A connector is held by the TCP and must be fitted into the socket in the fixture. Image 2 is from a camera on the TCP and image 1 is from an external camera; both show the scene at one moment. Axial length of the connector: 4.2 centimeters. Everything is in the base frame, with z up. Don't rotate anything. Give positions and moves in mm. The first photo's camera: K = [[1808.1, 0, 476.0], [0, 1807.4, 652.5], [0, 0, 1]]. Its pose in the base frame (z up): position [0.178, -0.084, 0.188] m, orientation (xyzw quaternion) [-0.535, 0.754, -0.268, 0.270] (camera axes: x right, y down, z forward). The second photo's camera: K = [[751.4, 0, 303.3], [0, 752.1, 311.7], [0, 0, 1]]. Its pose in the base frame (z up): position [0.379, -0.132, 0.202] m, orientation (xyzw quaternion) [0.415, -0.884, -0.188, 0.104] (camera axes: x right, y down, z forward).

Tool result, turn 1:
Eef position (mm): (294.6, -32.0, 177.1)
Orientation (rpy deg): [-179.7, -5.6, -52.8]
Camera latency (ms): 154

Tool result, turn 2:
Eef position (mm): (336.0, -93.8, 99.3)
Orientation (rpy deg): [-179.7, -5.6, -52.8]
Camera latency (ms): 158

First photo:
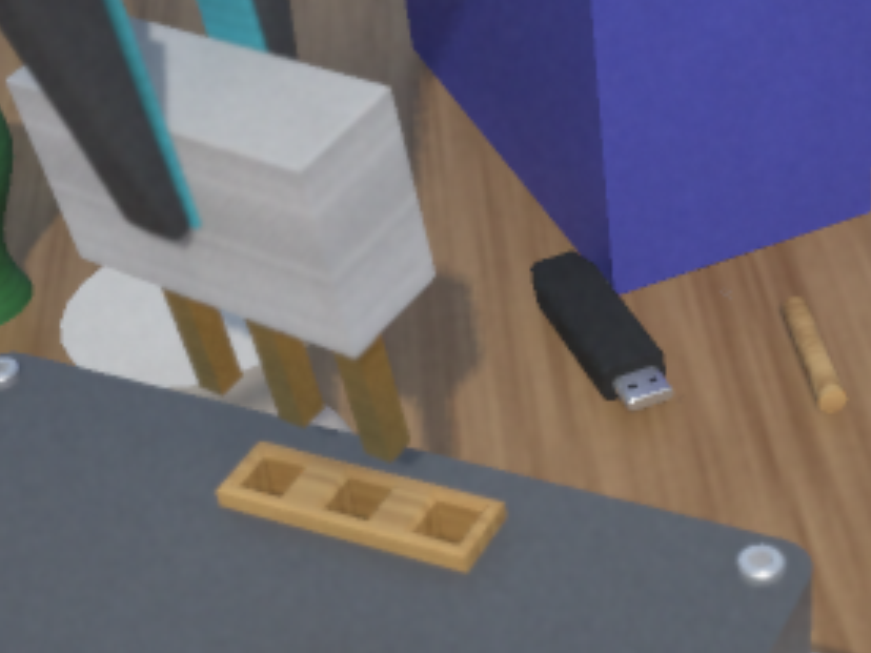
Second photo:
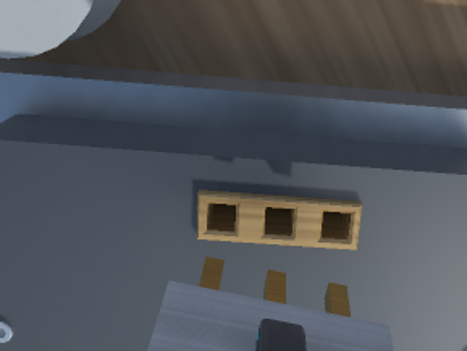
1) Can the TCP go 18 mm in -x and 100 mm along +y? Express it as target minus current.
(-18.0, 100.0, 0.0)

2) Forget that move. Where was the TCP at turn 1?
(294.6, -32.0, 177.1)

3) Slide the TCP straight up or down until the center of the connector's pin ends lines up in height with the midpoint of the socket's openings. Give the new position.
(336.0, -93.8, 82.8)
